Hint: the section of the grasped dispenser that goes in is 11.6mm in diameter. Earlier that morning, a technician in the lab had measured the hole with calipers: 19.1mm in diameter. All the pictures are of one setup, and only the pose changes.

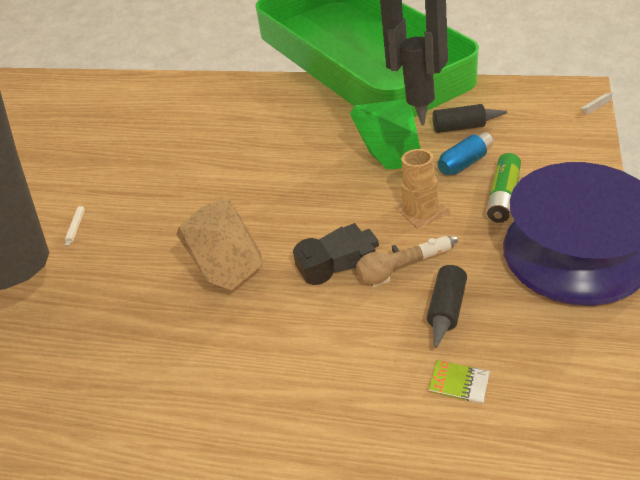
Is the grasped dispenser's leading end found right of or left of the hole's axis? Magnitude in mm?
5.4 mm right
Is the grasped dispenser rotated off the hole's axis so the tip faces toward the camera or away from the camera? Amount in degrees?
2° away
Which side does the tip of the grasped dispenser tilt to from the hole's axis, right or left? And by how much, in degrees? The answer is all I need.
1° right
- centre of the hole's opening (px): (417, 157)
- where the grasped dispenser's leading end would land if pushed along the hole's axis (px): (424, 157)
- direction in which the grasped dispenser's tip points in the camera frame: [0.17, 0.74, 0.65]

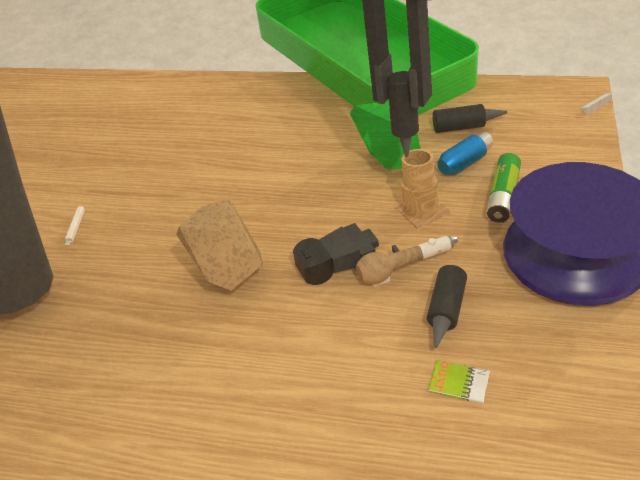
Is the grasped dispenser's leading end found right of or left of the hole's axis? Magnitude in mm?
7.8 mm left
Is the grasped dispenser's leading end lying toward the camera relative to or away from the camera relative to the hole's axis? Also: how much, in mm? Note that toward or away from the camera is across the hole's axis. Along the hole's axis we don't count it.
3.2 mm away
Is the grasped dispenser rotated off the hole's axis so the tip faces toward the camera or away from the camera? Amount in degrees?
2° toward
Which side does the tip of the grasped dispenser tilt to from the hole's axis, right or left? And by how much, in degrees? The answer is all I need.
1° left
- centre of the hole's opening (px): (417, 157)
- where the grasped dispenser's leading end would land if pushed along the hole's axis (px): (406, 156)
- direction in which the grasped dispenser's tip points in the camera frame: [0.12, 0.79, 0.60]

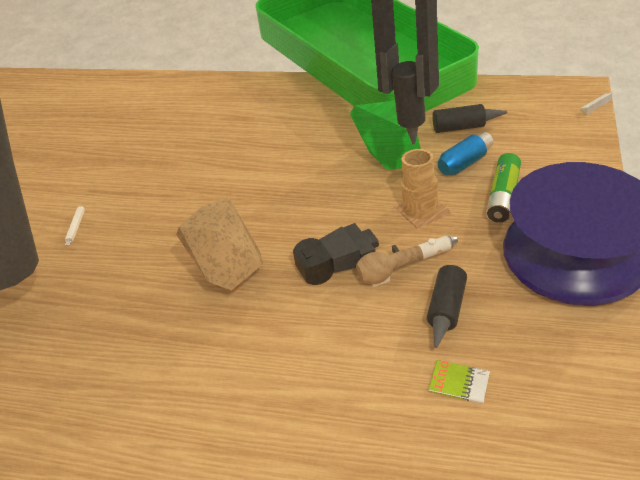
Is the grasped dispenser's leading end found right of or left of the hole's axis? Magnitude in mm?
2.0 mm left
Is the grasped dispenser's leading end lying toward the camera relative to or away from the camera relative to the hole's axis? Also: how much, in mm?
1.5 mm away
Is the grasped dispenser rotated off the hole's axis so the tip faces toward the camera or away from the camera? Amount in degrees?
5° away
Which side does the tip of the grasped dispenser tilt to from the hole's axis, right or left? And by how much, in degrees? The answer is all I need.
1° right
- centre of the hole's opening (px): (417, 157)
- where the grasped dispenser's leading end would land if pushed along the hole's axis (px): (414, 156)
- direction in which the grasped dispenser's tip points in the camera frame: [0.16, 0.70, 0.69]

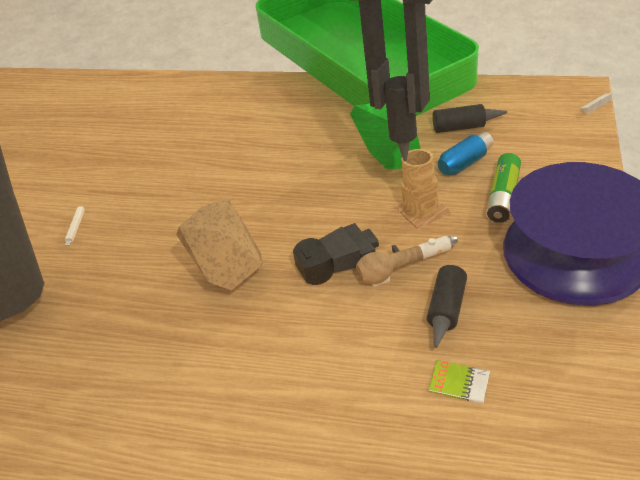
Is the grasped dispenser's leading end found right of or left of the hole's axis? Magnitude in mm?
9.1 mm left
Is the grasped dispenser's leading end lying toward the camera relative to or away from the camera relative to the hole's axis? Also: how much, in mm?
4.4 mm toward
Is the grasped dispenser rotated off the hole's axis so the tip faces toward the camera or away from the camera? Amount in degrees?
0°
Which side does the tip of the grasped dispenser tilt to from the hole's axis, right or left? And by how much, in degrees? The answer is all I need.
0°
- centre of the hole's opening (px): (417, 157)
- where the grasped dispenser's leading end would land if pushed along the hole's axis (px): (405, 162)
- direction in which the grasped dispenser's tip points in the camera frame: [0.14, 0.77, 0.63]
